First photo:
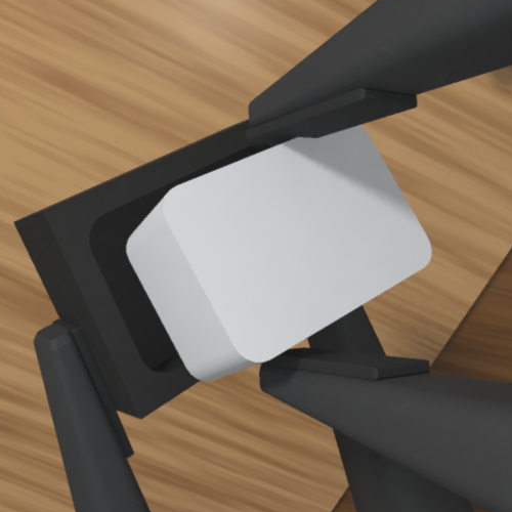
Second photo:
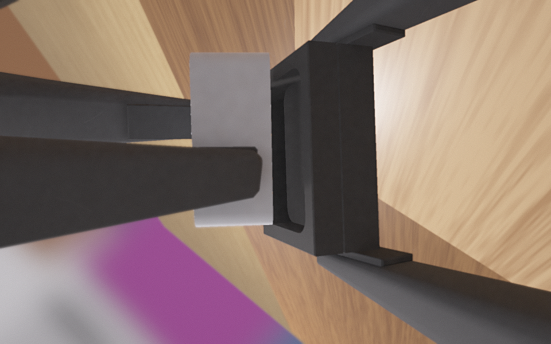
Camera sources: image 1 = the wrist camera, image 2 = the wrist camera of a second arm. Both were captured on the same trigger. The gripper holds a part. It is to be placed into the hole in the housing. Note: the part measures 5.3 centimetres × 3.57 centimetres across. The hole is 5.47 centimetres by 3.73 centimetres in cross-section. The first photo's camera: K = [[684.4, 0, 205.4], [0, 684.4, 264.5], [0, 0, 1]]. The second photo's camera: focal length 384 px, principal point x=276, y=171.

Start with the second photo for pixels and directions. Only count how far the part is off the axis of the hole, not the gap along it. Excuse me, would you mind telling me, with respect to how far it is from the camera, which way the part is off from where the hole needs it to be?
Too near the camera
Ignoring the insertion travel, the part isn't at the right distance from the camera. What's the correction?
Move it farther from the camera.
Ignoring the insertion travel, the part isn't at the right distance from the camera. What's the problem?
It's too close to the camera.
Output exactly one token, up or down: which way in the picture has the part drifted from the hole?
up
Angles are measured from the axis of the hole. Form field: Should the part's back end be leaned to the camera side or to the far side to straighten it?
The back end should be leaned 16° to the camera side.
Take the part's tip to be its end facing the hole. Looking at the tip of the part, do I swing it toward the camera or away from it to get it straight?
Away
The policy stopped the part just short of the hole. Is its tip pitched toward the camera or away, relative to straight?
Its tip is pitched toward the camera.
